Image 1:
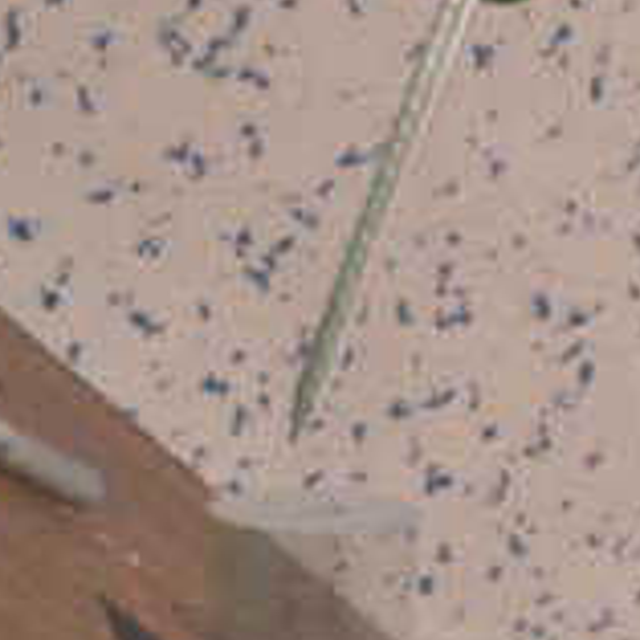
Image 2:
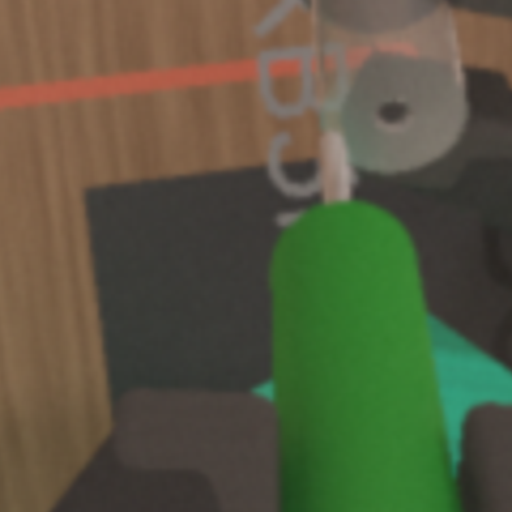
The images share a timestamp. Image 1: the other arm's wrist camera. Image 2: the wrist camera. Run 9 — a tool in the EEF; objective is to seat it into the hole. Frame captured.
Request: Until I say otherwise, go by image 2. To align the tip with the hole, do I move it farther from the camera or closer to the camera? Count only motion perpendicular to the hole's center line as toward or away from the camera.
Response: Farther
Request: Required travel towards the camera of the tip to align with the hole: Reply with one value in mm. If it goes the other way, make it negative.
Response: -1.4
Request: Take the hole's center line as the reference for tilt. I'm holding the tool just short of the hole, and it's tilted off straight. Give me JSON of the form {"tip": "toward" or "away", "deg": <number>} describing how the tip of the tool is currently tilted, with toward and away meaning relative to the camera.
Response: {"tip": "away", "deg": 21}
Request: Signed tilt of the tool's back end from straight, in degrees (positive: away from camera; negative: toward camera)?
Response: -21°
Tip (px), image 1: (291, 445)
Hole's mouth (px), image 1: (316, 510)
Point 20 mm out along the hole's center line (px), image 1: (334, 154)
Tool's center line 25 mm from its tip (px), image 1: (444, 43)
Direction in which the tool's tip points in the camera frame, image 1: [-0.35, 0.92, 0.18]
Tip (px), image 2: (330, 131)
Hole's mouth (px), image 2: (393, 115)
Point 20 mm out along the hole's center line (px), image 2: (411, 274)
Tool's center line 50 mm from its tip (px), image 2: (355, 385)
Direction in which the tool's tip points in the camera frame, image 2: [0.01, -0.47, 0.88]
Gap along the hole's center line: 2.8 mm
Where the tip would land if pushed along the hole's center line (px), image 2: (328, 110)
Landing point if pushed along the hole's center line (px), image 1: (289, 490)
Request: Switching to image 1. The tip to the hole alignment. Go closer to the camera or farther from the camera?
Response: Closer
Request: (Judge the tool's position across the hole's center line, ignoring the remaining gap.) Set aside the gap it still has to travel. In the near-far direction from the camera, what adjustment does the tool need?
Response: Move it nearer the camera.
